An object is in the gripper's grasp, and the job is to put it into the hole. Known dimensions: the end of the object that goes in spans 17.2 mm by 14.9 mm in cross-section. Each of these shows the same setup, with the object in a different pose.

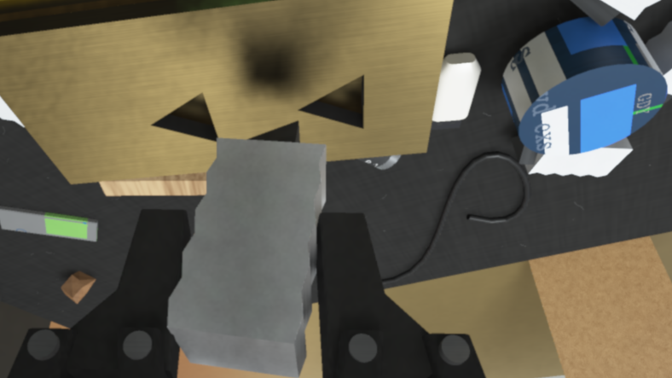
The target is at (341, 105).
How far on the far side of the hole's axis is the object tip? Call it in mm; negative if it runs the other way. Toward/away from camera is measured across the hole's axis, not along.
0.4

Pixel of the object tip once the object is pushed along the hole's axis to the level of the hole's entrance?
(278, 111)

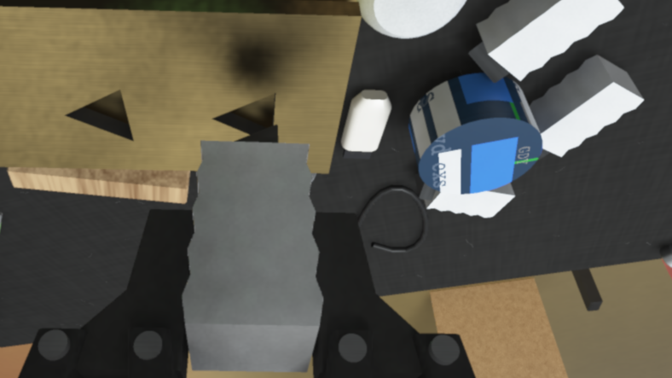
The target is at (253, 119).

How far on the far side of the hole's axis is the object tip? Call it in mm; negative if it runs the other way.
-2.6

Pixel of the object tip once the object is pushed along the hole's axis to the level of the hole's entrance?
(254, 112)
